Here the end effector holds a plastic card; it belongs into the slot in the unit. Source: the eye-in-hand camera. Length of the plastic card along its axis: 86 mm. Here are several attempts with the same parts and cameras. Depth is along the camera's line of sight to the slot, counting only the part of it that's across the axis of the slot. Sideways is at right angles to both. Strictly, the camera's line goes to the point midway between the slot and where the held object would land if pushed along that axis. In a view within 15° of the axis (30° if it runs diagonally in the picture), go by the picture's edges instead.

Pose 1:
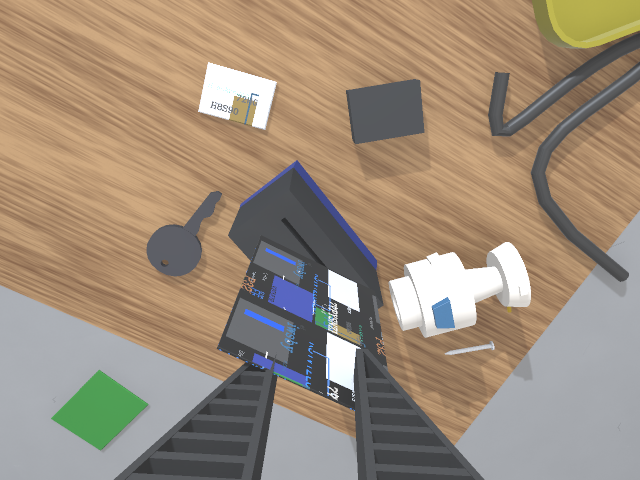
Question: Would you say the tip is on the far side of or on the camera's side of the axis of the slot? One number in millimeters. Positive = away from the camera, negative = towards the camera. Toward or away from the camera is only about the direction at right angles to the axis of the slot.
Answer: -4.9
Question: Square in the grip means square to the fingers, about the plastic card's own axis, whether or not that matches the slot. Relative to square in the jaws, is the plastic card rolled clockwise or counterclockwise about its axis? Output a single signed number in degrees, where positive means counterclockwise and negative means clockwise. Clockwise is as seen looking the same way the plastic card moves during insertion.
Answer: -25

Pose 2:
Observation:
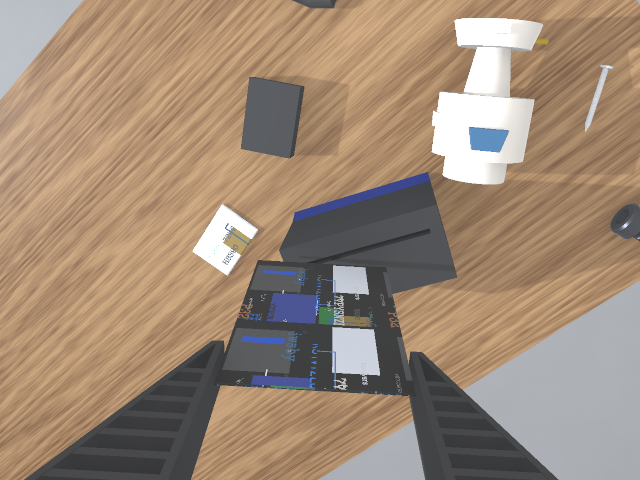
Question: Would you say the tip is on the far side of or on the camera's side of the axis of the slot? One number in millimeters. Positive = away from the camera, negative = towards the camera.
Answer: 8.9
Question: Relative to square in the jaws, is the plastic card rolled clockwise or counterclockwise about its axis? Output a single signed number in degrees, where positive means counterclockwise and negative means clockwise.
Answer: 0

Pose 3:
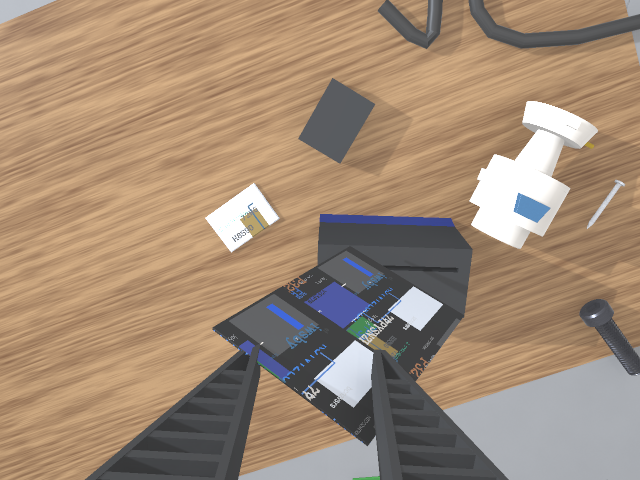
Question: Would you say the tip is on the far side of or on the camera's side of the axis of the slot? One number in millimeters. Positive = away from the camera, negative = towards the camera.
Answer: -3.8
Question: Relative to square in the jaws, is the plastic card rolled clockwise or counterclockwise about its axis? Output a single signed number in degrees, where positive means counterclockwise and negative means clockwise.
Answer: -18

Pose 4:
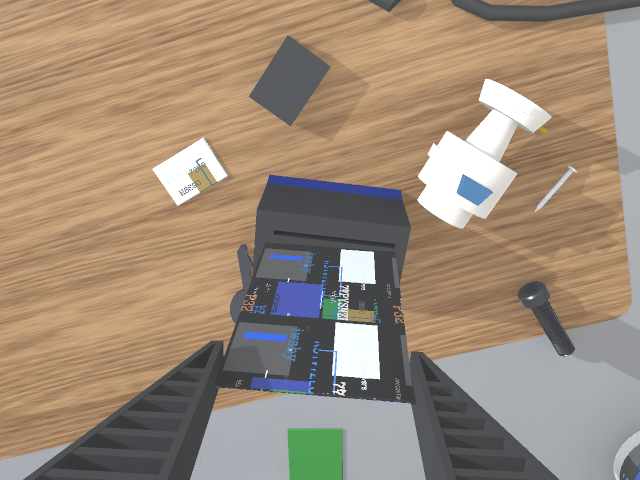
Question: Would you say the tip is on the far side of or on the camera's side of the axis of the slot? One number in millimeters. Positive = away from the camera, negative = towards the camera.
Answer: -4.8
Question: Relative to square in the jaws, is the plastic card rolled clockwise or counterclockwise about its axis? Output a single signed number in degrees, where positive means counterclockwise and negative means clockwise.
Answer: 0

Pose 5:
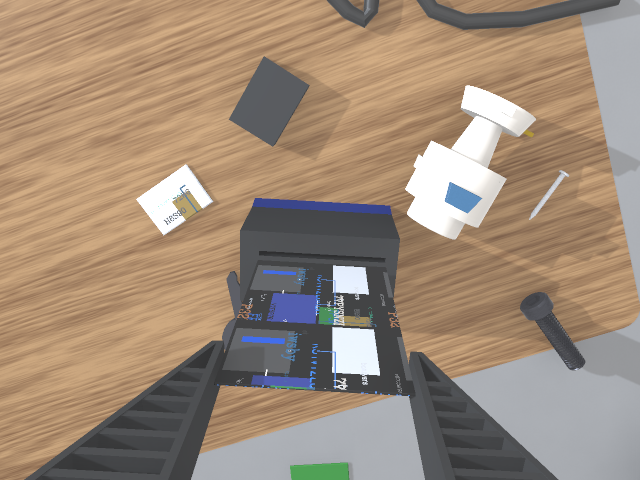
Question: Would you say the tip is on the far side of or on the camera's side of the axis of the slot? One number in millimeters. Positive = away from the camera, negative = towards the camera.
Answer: 0.0
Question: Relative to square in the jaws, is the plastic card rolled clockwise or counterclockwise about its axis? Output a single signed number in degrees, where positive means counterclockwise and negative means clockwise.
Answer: 0

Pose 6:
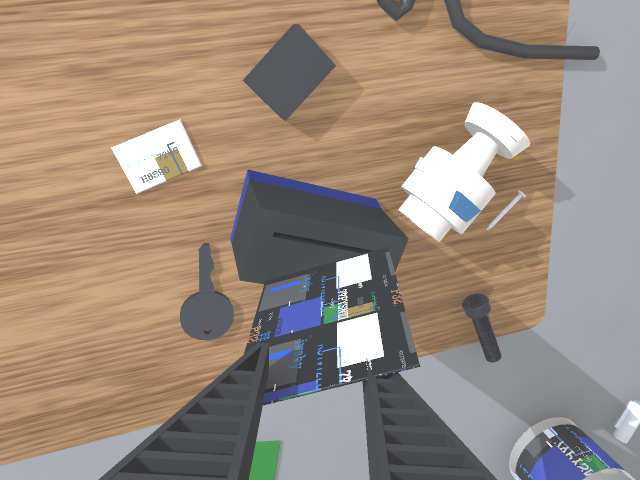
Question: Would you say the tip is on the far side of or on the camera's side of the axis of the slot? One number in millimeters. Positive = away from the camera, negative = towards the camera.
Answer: 1.6
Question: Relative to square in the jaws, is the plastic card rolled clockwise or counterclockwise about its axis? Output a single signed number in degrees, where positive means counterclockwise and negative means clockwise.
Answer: 20

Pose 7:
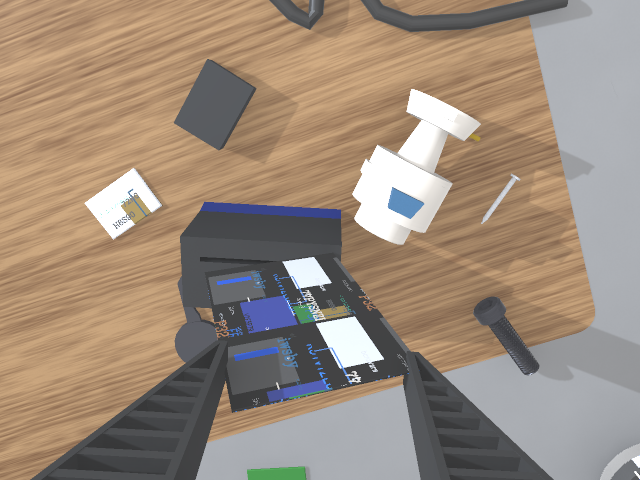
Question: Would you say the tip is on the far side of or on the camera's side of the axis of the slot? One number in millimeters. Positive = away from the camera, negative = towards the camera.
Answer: -4.6
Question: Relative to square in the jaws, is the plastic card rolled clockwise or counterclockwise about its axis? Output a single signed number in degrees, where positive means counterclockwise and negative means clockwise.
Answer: 5

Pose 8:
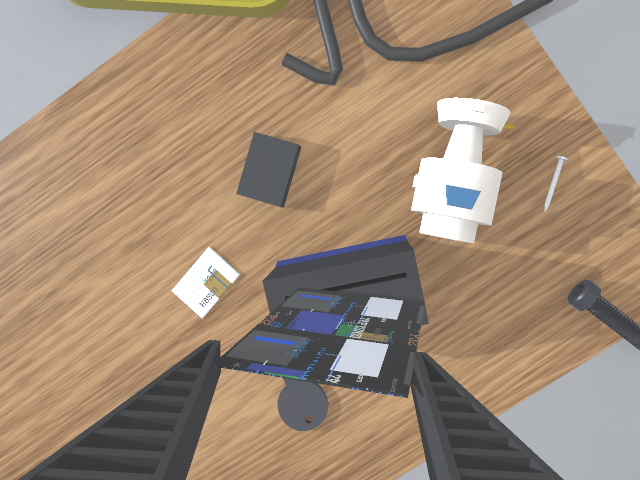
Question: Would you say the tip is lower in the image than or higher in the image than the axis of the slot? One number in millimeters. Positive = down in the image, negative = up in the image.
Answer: 1.2
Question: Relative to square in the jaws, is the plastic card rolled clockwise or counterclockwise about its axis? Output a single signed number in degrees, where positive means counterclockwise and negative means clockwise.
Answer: 0
